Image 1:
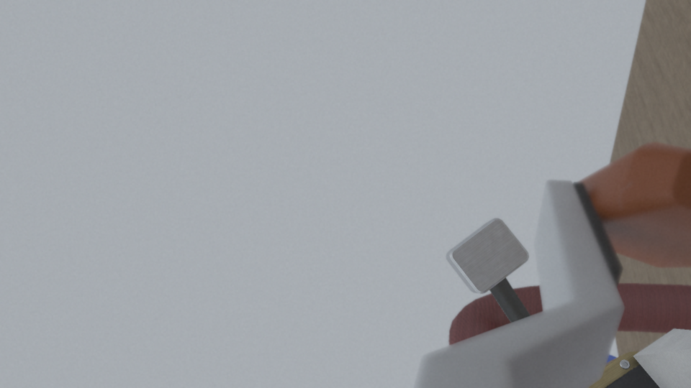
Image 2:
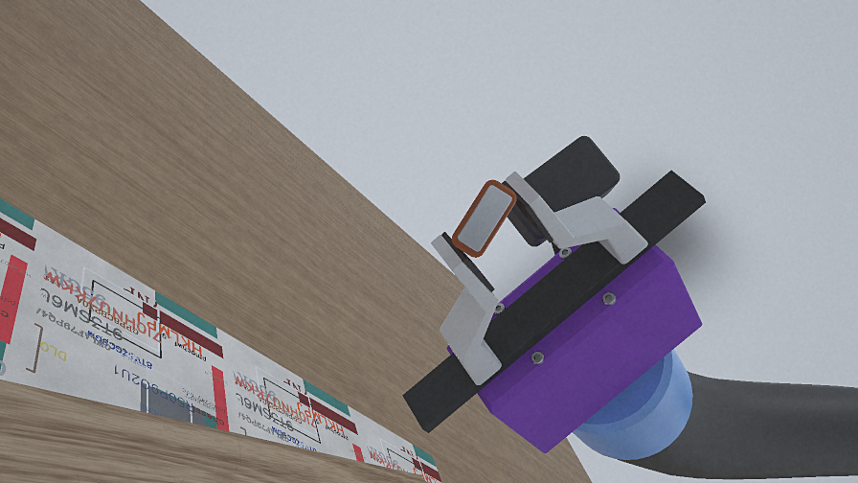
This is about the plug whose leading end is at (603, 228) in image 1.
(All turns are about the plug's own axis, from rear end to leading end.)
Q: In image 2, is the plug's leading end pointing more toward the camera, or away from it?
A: Toward
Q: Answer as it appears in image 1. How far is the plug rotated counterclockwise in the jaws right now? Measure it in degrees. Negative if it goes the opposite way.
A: -17
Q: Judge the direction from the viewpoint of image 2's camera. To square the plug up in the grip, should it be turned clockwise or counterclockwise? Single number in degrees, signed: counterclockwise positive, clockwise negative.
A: -17
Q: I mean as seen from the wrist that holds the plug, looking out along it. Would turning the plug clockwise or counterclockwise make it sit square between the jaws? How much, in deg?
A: Counterclockwise, 17°
